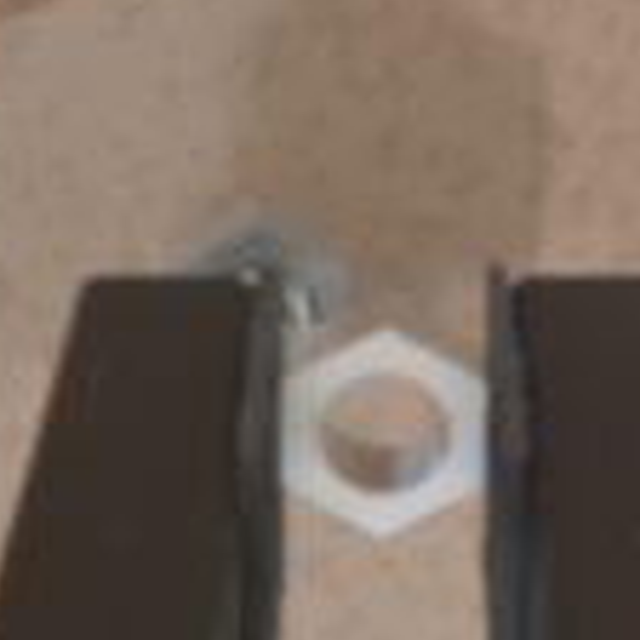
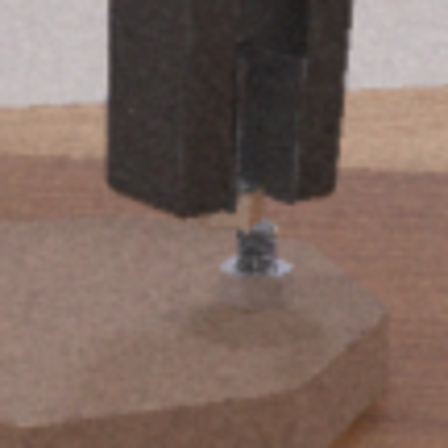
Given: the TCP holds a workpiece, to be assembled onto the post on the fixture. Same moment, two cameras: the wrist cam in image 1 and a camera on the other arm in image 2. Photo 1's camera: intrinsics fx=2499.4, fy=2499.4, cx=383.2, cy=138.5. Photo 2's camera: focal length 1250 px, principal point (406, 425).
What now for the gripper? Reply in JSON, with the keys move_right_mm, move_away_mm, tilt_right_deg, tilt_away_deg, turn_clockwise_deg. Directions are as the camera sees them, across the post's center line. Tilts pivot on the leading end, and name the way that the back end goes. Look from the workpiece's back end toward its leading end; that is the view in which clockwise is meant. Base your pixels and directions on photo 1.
{"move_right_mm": -8.4, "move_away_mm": -0.5, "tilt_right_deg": 3, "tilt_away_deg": 2, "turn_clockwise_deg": 0}
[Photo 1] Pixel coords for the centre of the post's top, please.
(257, 374)
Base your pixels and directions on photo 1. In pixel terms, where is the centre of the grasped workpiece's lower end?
(383, 388)
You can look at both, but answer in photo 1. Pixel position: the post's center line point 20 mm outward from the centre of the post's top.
(260, 526)
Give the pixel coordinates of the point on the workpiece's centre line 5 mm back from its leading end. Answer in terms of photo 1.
(383, 421)
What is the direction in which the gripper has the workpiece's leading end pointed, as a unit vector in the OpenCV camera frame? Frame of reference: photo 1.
[0.00, -0.34, 0.94]
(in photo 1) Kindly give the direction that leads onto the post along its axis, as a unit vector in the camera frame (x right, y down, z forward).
[-0.06, -0.37, 0.93]
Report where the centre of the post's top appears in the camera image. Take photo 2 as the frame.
(256, 224)
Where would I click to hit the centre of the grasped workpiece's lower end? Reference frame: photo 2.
(222, 220)
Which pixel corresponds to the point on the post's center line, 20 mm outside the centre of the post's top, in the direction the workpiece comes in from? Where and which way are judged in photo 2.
(256, 119)
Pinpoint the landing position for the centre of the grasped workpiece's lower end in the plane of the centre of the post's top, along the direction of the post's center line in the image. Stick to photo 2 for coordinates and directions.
(222, 232)
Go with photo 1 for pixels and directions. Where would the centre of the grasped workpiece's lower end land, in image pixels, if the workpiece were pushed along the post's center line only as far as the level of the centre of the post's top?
(381, 372)
